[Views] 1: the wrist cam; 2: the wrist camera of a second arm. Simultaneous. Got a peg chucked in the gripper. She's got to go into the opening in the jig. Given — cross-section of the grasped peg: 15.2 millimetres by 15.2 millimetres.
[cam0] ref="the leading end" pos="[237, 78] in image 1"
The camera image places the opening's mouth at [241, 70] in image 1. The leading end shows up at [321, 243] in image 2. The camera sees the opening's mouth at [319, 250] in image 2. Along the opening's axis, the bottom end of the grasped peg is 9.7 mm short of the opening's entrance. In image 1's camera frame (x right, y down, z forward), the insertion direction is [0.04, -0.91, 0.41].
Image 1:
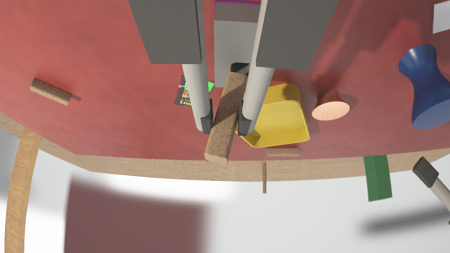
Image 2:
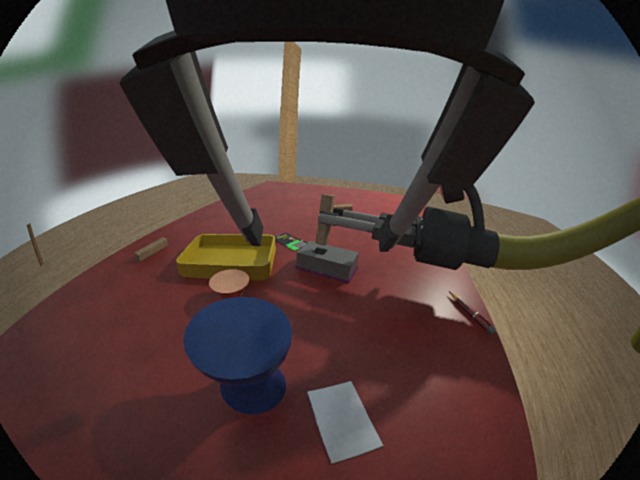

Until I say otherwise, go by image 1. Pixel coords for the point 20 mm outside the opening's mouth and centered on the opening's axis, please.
[242, 90]
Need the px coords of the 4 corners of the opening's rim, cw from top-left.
[231, 62], [254, 64], [251, 77], [230, 76]
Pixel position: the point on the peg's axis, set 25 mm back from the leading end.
[230, 105]
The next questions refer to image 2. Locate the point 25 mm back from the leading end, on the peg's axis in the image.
[324, 225]
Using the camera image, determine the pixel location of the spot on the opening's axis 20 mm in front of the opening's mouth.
[320, 237]
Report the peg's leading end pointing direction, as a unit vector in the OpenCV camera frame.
[-0.13, 0.96, 0.25]
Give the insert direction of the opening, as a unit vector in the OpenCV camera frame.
[-0.05, 0.91, 0.42]
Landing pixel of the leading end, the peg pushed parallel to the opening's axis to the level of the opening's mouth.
[321, 250]
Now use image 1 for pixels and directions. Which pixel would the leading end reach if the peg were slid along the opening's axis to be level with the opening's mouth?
[237, 69]
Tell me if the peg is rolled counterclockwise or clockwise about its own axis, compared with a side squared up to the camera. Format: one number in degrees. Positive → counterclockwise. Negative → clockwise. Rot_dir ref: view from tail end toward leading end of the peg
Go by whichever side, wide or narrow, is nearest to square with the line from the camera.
+5.1
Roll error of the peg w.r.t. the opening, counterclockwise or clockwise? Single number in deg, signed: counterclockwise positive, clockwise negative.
+0.7
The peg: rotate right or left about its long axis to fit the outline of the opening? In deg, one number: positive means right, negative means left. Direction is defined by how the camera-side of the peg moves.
+0.7
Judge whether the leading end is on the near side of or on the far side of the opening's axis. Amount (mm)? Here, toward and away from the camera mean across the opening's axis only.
1.3 mm to the near side
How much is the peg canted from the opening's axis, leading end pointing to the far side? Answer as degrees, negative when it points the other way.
+1.1
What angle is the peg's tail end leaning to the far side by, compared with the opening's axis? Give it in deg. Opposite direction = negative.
-1.1
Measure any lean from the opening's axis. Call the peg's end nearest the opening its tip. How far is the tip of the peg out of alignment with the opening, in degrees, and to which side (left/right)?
11.4 degrees, right
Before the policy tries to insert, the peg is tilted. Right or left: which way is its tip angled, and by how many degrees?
Right, 11.4 degrees
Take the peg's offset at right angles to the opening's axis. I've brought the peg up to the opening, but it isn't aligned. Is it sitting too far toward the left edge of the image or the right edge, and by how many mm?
The left edge, 3.4 mm
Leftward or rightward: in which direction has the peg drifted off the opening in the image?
Leftward
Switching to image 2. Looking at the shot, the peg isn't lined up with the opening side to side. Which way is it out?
Right
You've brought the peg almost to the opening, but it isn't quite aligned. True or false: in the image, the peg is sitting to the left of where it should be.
False
